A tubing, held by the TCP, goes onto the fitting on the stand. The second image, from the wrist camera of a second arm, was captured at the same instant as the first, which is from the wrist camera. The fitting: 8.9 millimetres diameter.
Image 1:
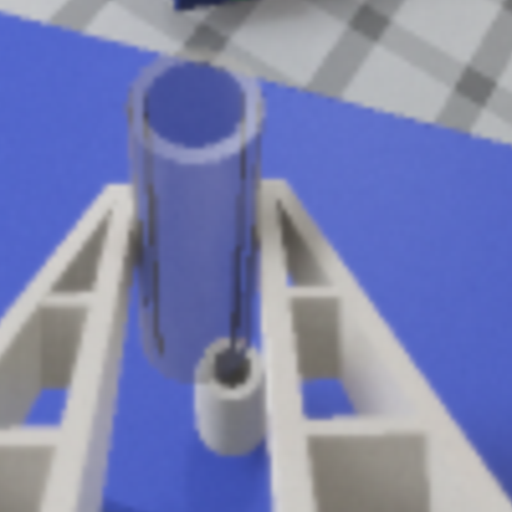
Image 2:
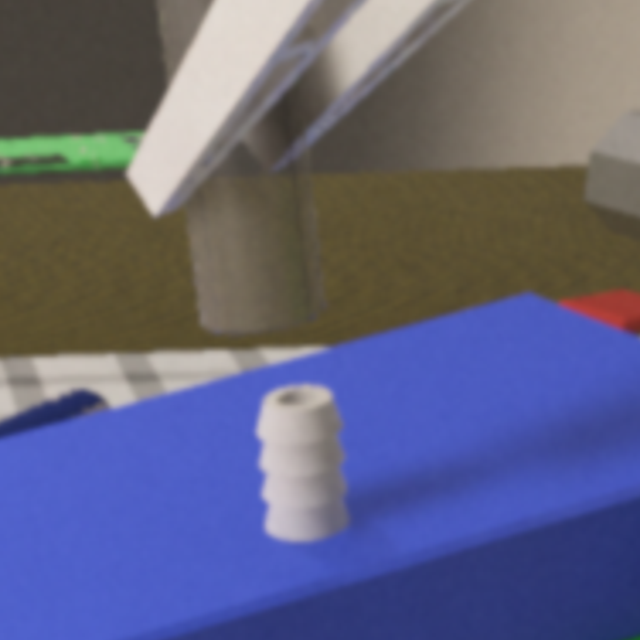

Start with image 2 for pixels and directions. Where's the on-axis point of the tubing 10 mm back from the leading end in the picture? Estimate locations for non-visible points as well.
[251, 220]

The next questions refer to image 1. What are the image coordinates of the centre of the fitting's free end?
[231, 367]

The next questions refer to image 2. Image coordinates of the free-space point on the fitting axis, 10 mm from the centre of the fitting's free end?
[290, 306]

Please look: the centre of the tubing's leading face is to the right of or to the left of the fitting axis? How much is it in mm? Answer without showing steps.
Left, 3 mm

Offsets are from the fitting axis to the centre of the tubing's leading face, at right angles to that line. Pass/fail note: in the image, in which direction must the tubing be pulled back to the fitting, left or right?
Right

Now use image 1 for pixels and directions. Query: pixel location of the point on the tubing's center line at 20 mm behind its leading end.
[195, 226]

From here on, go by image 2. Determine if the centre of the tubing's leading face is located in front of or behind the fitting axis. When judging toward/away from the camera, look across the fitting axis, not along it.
In front

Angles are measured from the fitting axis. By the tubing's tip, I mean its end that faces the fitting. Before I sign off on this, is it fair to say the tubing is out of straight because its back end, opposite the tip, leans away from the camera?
Yes

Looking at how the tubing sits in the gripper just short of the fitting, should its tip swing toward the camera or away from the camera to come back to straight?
Its tip should swing 4° away from the camera.

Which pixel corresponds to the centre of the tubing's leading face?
[263, 317]

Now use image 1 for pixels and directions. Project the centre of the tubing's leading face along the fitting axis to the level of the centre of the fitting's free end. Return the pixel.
[198, 367]

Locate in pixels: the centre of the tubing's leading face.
[196, 329]

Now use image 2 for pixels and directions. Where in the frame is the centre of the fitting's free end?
[297, 397]

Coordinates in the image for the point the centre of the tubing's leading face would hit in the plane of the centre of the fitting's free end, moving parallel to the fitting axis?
[271, 409]

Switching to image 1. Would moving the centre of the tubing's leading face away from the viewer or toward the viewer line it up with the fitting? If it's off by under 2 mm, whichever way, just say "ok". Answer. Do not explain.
ok
